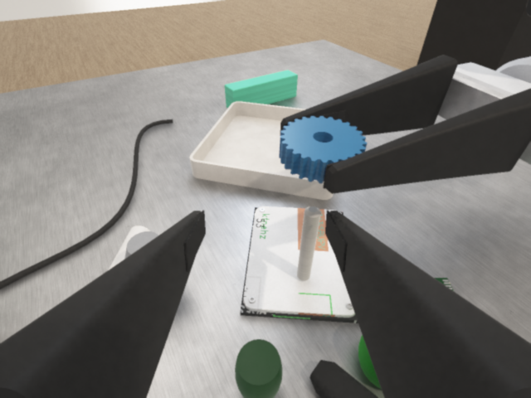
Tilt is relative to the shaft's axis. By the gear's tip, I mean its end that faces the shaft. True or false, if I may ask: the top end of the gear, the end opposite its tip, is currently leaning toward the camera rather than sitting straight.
True

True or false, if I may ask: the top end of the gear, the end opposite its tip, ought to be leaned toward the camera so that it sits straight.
False

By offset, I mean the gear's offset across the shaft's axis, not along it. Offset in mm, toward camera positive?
-7 mm

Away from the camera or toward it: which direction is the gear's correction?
Toward the camera.
